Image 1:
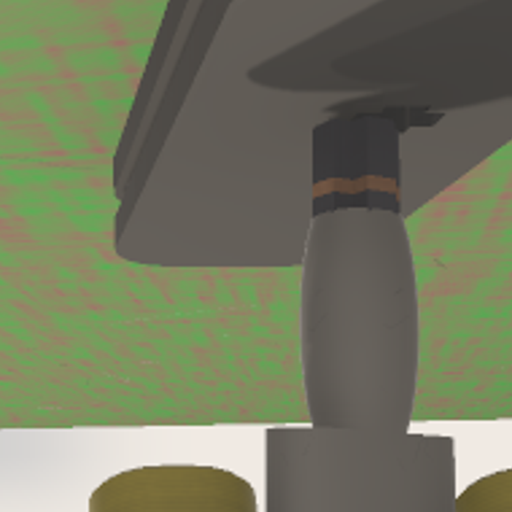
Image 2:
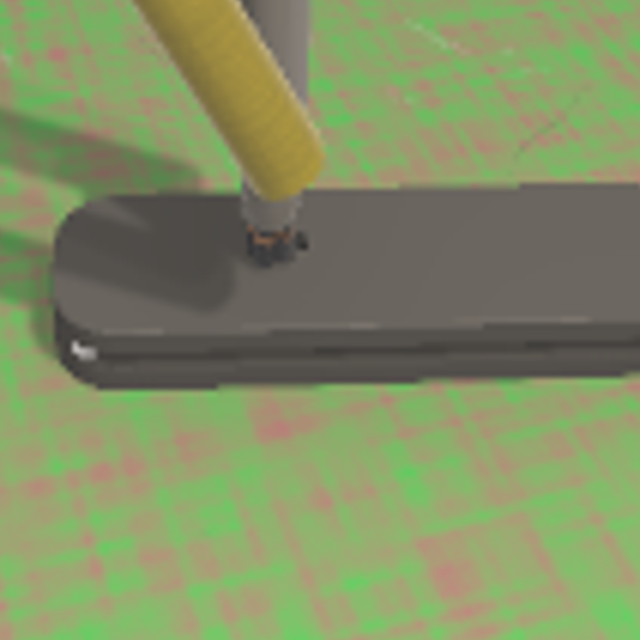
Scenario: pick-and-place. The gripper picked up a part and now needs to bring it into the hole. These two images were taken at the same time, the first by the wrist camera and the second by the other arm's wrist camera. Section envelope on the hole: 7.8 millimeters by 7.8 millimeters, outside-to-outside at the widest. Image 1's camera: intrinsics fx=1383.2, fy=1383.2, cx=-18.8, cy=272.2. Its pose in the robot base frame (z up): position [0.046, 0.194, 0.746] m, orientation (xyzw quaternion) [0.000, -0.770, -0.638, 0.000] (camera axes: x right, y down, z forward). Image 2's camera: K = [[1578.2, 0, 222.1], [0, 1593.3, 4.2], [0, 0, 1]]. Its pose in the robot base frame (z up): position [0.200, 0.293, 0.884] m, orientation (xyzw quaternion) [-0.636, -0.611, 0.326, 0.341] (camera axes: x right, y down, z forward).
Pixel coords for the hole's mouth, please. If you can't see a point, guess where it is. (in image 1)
(395, 120)
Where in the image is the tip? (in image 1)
(355, 127)
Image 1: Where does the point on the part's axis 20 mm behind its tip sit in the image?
(359, 358)
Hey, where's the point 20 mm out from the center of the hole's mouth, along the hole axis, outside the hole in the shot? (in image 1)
(408, 345)
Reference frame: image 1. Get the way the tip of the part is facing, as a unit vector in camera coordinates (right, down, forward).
[0.04, -0.98, 0.19]
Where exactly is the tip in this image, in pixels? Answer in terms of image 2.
(269, 253)
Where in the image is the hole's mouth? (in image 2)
(282, 241)
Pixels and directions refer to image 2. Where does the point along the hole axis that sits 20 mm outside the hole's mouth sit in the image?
(285, 143)
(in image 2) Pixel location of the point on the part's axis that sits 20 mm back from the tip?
(272, 157)
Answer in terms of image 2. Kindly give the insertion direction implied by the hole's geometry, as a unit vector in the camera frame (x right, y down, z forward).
[0.00, 0.83, 0.56]
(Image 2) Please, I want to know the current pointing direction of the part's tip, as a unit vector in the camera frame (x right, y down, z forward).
[0.00, 0.81, 0.58]
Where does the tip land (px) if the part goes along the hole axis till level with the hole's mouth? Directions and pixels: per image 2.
(269, 259)
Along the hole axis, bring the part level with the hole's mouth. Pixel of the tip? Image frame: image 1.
(354, 112)
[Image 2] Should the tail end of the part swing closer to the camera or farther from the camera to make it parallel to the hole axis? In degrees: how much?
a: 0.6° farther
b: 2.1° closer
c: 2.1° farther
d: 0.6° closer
c
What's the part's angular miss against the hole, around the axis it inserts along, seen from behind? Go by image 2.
22.1 degrees clockwise
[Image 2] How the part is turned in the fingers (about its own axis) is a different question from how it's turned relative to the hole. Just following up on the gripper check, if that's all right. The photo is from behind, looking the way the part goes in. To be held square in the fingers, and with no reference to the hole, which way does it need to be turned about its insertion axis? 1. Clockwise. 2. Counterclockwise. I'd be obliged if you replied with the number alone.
2
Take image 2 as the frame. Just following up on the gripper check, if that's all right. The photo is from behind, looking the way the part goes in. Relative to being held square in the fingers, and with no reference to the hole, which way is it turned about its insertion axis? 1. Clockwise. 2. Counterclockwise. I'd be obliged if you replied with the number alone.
1
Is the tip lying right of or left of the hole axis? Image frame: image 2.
Left
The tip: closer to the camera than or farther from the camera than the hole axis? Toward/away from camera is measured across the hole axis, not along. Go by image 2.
Closer
